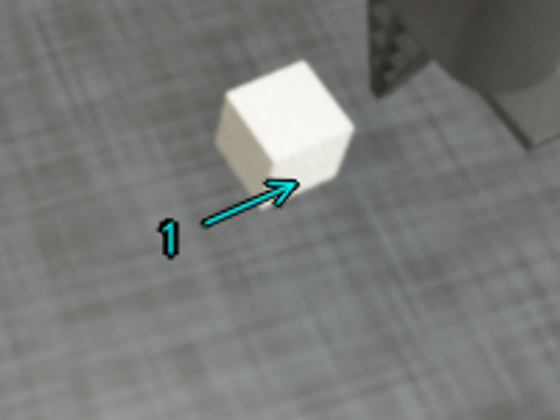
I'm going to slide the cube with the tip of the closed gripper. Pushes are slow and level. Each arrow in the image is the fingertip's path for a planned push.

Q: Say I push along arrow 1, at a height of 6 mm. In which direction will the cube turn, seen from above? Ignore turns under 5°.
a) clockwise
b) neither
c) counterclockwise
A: c
